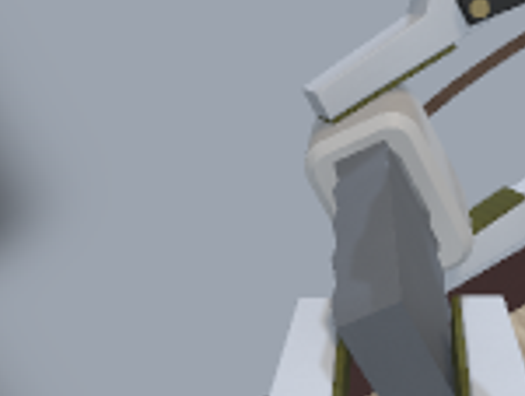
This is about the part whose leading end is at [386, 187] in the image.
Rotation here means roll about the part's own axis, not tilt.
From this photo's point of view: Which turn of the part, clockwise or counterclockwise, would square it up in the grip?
Clockwise
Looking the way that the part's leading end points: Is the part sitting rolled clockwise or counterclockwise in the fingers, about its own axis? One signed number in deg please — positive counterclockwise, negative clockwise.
24
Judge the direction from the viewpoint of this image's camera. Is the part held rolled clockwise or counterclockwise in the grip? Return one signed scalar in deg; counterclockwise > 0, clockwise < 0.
24
